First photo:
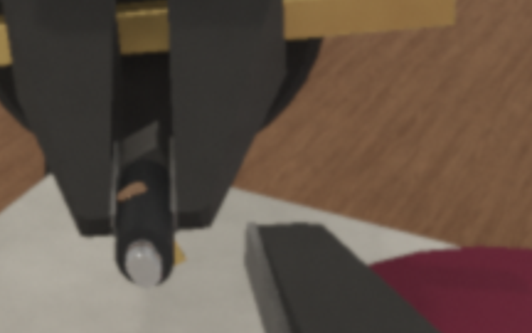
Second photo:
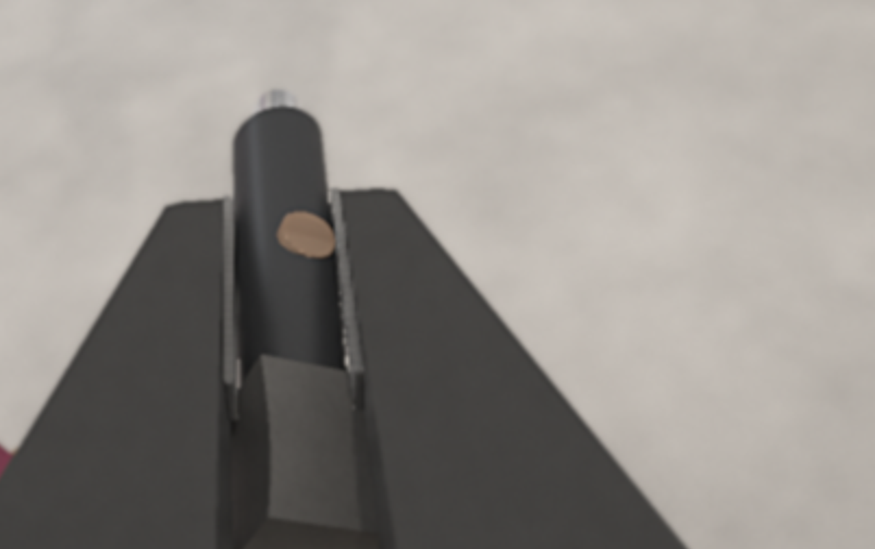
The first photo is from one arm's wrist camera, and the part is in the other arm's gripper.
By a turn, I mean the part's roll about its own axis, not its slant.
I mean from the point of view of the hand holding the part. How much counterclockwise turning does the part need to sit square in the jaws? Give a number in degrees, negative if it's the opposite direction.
25

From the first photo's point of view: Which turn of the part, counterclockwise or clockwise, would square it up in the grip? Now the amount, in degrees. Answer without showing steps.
Clockwise, 25°

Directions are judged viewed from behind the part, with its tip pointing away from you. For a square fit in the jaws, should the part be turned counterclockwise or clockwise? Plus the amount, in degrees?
Counterclockwise, 25°

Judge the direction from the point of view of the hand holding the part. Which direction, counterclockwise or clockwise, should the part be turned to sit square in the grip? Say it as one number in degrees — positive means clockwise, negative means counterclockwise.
-25
